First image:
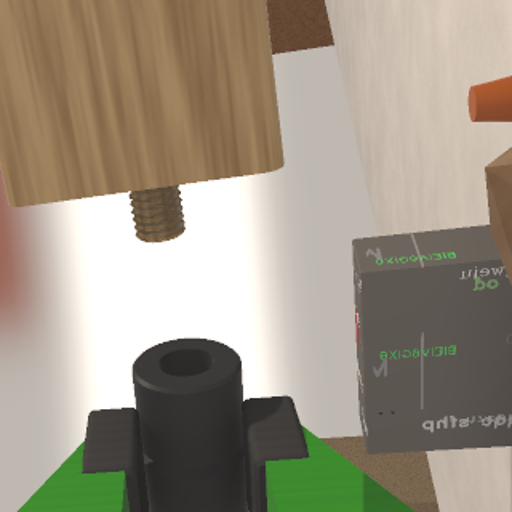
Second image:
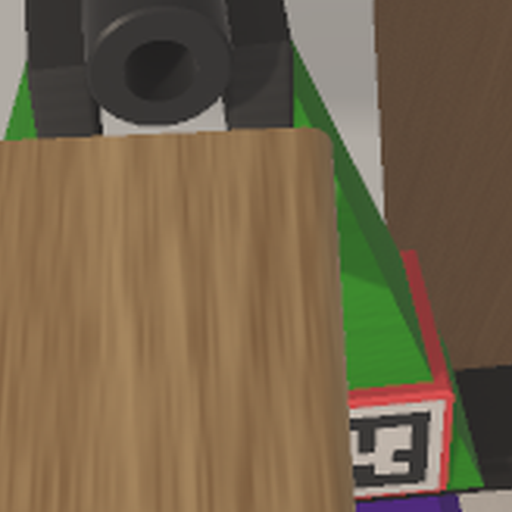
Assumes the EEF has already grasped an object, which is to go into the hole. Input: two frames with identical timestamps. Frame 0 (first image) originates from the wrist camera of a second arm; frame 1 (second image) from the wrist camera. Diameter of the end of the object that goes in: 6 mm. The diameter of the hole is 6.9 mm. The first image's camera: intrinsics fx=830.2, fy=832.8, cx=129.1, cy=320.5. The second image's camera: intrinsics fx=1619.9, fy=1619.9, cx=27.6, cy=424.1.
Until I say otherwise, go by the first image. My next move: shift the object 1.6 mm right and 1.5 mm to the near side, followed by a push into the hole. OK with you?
No. Tilt the object's rear end 3° right, pivoting on its tip. Then make that move, and push it straight in.
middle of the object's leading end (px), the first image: (160, 233)
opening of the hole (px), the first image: (186, 362)
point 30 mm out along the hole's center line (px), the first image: (165, 117)
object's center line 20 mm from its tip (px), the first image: (133, 57)
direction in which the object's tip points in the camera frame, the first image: [0.16, 0.87, 0.46]
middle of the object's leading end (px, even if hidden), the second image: (151, 179)
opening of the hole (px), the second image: (160, 71)
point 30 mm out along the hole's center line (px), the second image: (184, 303)
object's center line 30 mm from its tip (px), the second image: (153, 461)
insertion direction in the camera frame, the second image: [-0.01, -0.76, 0.65]
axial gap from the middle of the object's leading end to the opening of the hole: 16.5 mm
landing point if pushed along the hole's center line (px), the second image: (140, 60)
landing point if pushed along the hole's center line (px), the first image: (172, 357)
